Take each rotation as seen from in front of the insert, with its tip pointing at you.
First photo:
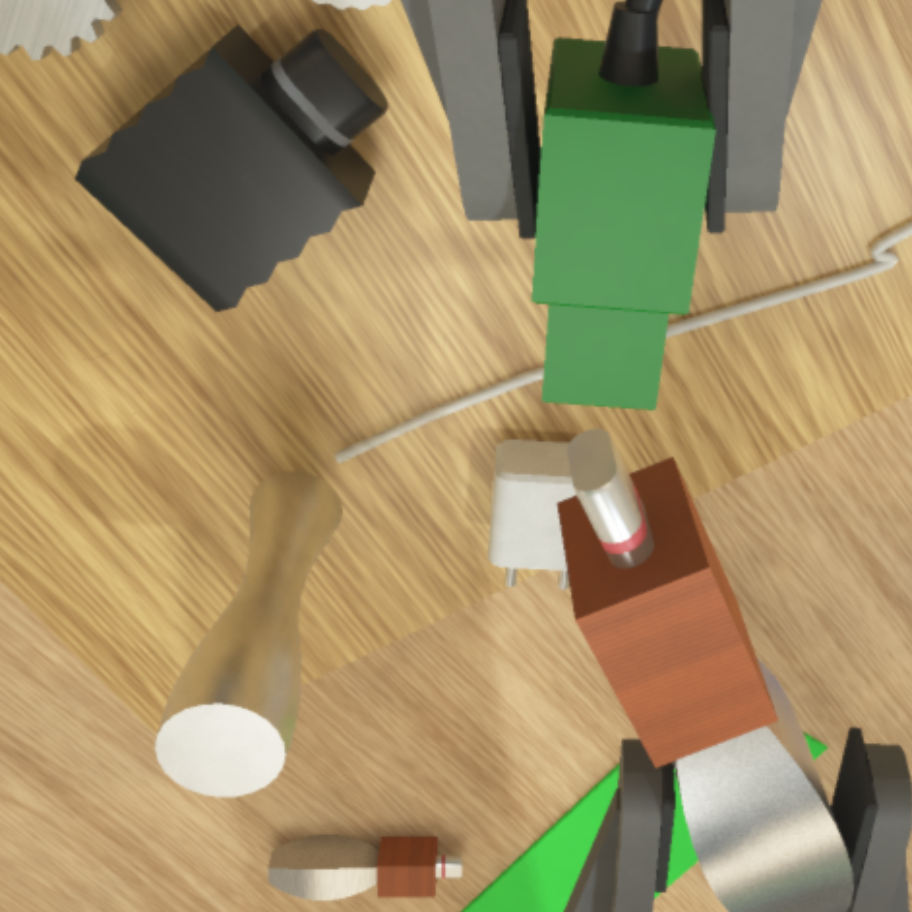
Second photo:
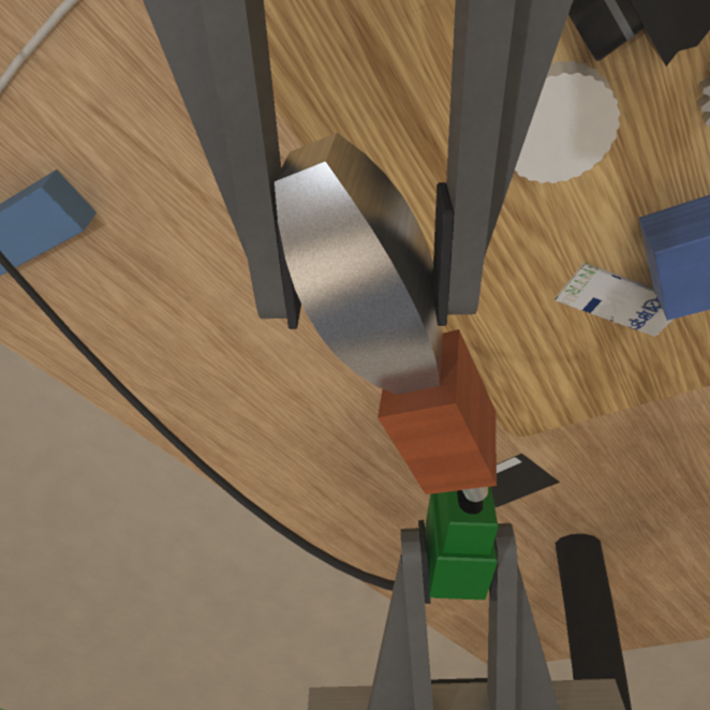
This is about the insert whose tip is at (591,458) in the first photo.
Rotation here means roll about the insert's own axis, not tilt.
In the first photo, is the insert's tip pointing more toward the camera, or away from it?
toward
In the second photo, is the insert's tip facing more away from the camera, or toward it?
away
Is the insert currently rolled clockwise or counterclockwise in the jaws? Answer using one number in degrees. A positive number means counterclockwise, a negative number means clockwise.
8
